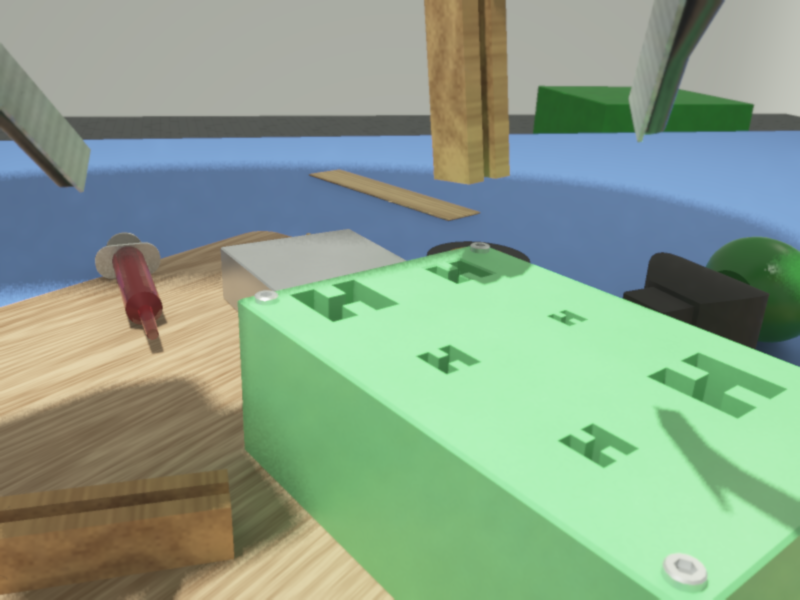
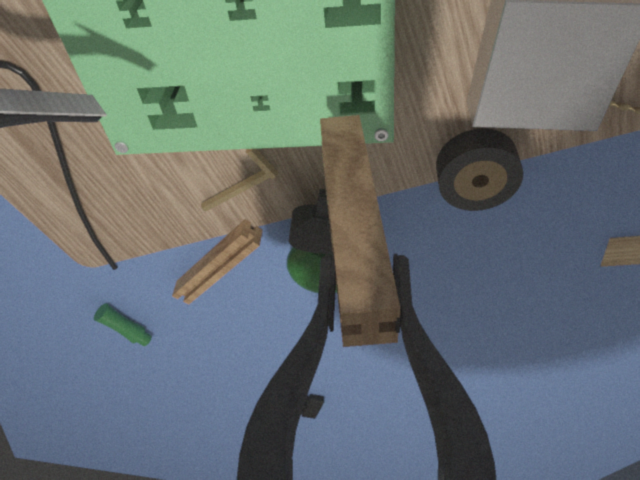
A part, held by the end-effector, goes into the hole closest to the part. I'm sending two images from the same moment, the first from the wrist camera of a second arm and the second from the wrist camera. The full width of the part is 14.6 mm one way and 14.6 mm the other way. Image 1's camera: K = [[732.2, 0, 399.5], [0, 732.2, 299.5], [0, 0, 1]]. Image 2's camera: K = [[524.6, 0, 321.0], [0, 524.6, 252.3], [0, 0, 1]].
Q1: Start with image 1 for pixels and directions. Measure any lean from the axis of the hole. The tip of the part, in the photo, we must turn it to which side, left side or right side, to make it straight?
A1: left
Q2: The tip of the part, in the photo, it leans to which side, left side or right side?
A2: right
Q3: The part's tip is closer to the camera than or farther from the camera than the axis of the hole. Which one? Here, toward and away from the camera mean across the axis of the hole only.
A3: Closer
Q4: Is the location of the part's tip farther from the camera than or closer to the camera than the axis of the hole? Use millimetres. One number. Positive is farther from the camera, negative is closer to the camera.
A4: -6.5
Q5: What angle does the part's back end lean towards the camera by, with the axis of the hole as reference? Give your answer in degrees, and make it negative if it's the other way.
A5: -3
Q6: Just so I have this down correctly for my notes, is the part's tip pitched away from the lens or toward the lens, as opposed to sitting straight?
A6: Toward
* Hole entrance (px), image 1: (458,270)
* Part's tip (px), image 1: (471,177)
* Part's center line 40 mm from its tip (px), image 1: (465,20)
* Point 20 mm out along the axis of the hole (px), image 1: (463,204)
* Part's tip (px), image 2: (340,133)
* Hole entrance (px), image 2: (356,98)
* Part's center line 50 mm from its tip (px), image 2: (353,221)
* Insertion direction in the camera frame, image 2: [0.05, -0.75, 0.66]
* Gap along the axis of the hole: 29.4 mm
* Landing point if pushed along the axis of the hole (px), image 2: (342,91)
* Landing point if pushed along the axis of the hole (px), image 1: (463,278)
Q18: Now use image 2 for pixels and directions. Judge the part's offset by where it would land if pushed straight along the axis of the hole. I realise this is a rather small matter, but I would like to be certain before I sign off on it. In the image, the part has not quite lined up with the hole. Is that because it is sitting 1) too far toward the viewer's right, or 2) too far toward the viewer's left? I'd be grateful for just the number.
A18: 2
